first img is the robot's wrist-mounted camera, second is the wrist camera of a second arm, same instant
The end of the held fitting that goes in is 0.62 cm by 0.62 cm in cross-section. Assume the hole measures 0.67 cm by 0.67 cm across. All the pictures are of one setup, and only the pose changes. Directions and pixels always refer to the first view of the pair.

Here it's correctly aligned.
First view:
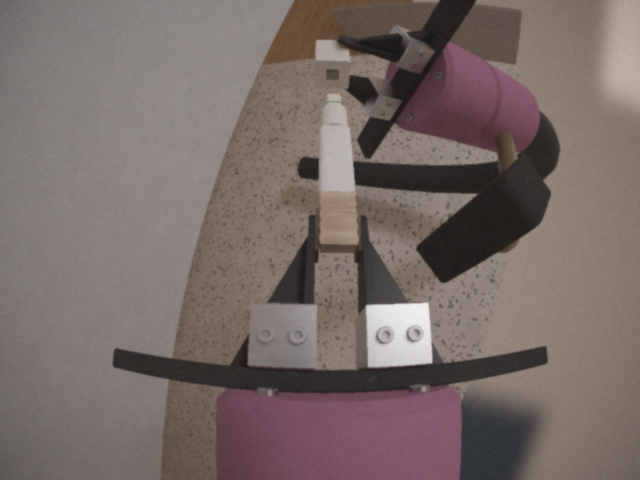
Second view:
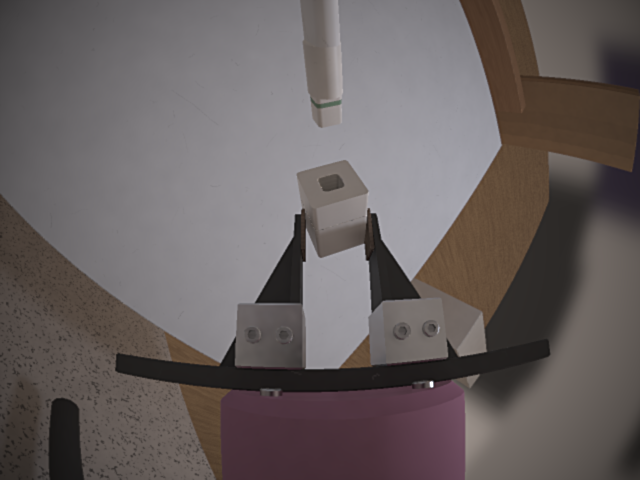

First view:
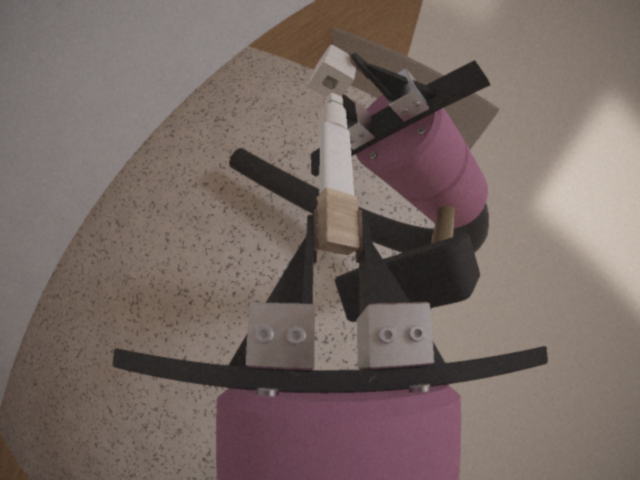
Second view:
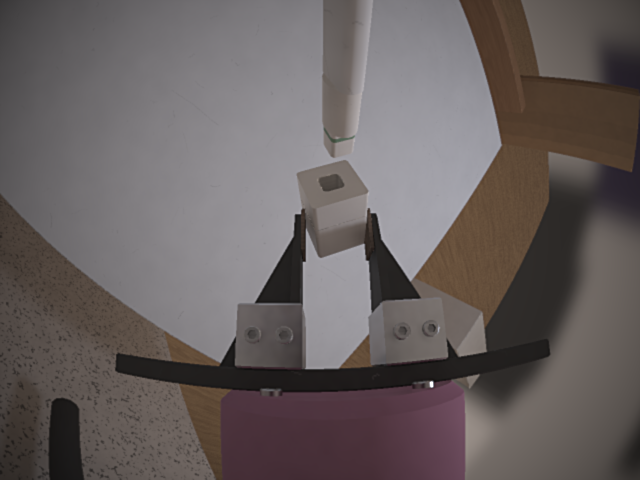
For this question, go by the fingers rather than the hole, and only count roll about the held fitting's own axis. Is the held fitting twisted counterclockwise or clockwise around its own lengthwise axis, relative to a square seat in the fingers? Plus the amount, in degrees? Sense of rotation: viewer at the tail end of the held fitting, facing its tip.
25 degrees clockwise
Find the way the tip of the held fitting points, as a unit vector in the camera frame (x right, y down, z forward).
[0.01, -0.91, 0.42]

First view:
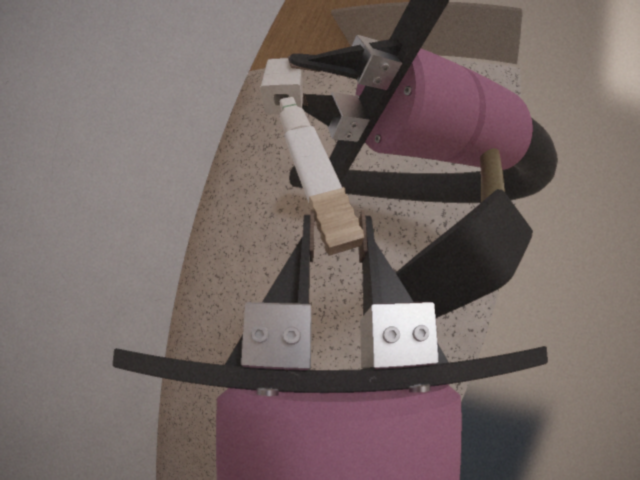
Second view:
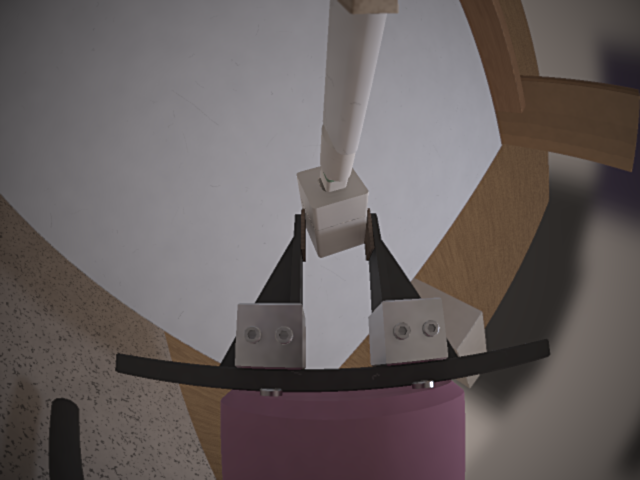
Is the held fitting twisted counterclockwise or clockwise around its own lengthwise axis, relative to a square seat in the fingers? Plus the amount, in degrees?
0 degrees
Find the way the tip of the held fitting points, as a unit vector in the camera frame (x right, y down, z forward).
[-0.31, -0.86, 0.40]

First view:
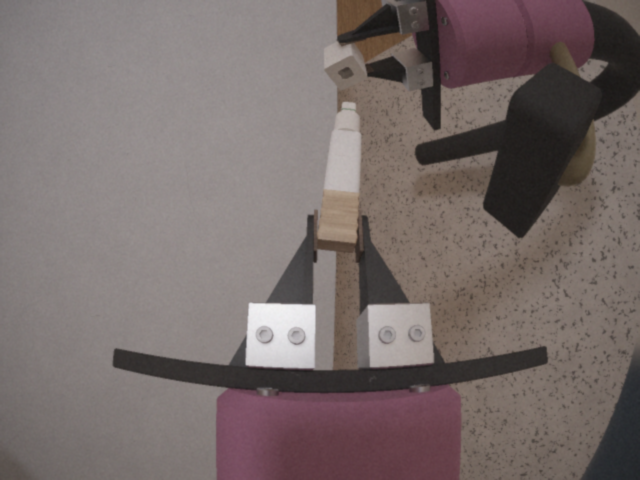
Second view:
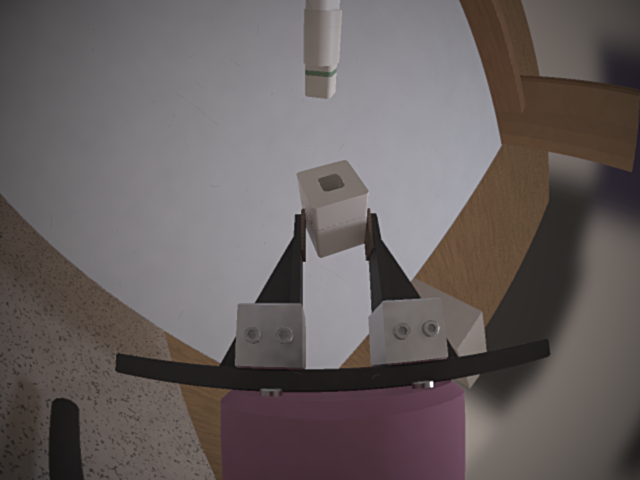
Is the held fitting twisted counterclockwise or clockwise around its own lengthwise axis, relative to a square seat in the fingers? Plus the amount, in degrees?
0 degrees
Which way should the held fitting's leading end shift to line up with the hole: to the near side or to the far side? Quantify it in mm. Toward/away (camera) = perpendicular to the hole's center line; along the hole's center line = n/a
1.2 mm to the near side
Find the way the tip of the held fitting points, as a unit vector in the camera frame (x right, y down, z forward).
[0.12, -0.86, 0.49]

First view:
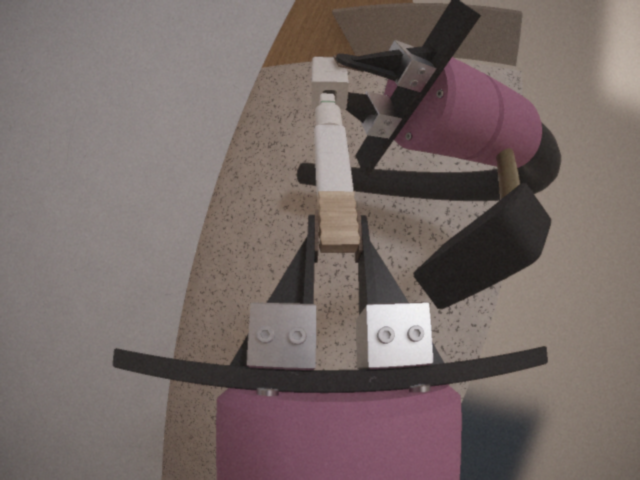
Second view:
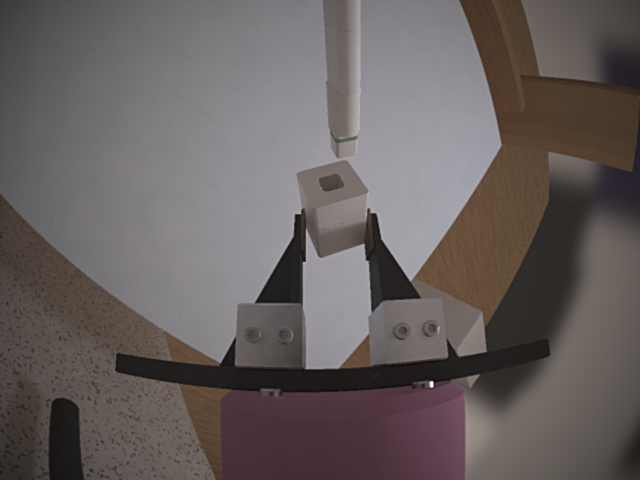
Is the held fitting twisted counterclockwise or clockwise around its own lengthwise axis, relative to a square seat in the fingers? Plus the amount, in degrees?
3 degrees clockwise
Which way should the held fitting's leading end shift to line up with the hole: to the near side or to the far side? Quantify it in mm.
4.9 mm to the far side
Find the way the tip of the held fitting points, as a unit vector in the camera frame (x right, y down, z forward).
[-0.04, -0.91, 0.42]
